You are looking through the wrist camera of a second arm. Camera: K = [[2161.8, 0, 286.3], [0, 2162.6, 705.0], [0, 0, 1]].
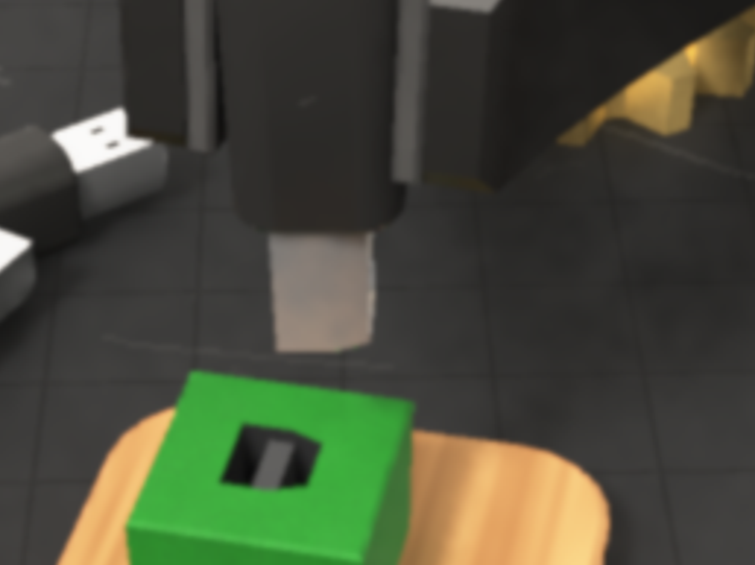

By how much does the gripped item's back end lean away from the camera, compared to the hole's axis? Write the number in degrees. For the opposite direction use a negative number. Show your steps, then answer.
If it were straight, the gripped item would be seen about 53° from end-on
It's seen about 51° from end-on
Its back end leans 53 - 51 = 2° nearer to the camera, so its tip points further from the camera
Answer: -2

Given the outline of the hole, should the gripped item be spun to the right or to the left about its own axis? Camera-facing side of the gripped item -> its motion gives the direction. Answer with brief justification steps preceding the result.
Across its tip, its midline runs from (281, 321) to (372, 322)
Matched to the hole, that would run from (282, 316) to (371, 326)
So it's rolled about 9° to the right
Answer: Left

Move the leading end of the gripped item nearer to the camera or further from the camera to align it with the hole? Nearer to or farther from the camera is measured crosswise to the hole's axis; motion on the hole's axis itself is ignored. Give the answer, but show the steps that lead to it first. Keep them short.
Tip at (326, 321), hole at (272, 458)
Gap along the axis ≈ 15.8 mm
Pushed straight in, it lands at (328, 471)
Its miss has a component of 14.3 px nearer to the camera
Scale that way ≈ 7.64 px/mm
Offset = 14.3 / 7.64 = 1.9 mm
Answer: Further

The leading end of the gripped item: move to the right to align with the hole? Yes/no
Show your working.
Tip at (326, 321), hole at (272, 458)
Gap along the axis ≈ 15.8 mm
Pushed straight in, it lands at (328, 471)
Its miss has a component of 54.8 px to the right
Scale that way ≈ 11.67 px/mm
Offset = 54.8 / 11.67 = 4.7 mm
Answer: No

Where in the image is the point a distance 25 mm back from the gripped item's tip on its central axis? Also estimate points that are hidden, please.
(313, 44)

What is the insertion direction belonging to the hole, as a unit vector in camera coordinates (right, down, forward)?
[0.02, 0.68, 0.73]

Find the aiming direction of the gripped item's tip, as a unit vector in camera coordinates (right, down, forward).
[0.05, 0.66, 0.75]

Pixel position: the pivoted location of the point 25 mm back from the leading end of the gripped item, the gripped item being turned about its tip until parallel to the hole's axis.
(324, 37)
